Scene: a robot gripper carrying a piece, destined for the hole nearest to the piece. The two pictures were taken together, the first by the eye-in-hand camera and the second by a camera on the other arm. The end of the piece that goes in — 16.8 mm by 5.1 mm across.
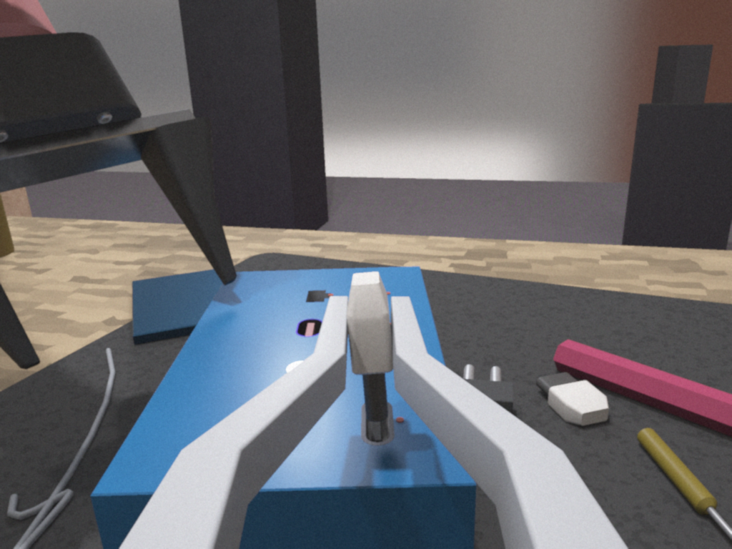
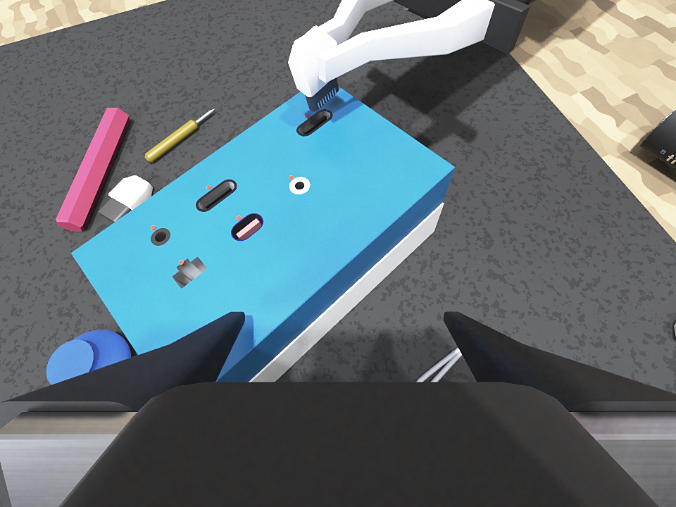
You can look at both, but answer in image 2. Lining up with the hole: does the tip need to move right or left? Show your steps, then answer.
Tip at (324, 98), hole at (314, 122)
Gap along the axis ≈ 9.0 mm
Pushed straight in, it lands at (326, 114)
Its miss has a component of 12.4 px right
Scale that way ≈ 2.13 px/mm
Offset = 12.4 / 2.13 = 5.8 mm
Answer: Left

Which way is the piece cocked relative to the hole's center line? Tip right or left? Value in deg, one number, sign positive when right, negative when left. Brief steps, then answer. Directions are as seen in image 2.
Tip at (324, 98)
30 mm back along its center line: (309, 41)
If it were straight, that would be at (315, 33)
The difference has a component of 7.1 px left
At about 2.69 px/mm, that's 7.1 / 2.69 = 2.6 mm
Its top leans asin(2.6 / 30) = 5° that way, so its tip points right
Answer: +5

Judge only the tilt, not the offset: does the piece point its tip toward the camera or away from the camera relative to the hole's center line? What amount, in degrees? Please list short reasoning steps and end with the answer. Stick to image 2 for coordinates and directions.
If it were straight, the piece would be seen about 49° from end-on
It's seen about 42° from end-on
Its top leans 49 - 42 = 7° toward the camera, so its tip points away from the camera
Answer: 7° away

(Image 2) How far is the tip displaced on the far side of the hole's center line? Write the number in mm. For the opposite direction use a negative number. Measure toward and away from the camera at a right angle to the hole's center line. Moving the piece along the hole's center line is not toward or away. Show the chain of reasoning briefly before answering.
Image 2: tip at (324, 98), hole at (314, 122)
Image 1: tip at (377, 406), hole at (377, 421)
Let g be the gap along the axis, d the offset away from image 2's camera, and s the offset to the right in image 2
s ≈ 5.8 mm
In image 2 it looks 9.3 mm out along the axis: 0.72 g + 0.7 d - 0.02 s = 9.3
In image 1 it looks 3.4 mm out along the axis: 0.83 g - 0.33 d - 0.46 s = 3.4
Solving: g = 9.0 mm, d = 4.2 mm
Answer: +4.2
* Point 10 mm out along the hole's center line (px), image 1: (376, 386)
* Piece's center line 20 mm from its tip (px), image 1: (369, 325)
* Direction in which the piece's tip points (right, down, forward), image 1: [0.09, 0.97, 0.21]
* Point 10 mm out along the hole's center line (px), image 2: (311, 105)
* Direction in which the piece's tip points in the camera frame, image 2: [0.14, 0.29, 0.95]
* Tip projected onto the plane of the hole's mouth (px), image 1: (378, 438)
